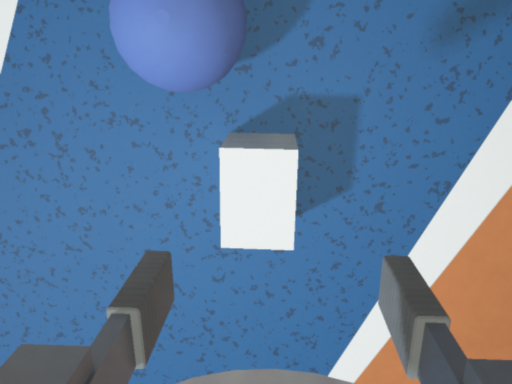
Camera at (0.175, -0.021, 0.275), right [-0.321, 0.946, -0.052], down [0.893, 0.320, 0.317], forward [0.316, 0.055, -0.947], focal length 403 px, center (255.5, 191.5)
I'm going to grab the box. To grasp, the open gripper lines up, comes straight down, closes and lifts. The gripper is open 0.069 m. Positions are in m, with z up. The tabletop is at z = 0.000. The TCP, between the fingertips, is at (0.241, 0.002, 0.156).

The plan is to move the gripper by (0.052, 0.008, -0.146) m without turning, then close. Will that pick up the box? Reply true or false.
false

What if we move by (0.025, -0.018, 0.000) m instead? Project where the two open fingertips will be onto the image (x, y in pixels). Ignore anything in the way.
(106, 318) and (300, 323)

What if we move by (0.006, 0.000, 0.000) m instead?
(169, 289) and (373, 294)

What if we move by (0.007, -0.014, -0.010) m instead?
(139, 265) and (328, 269)
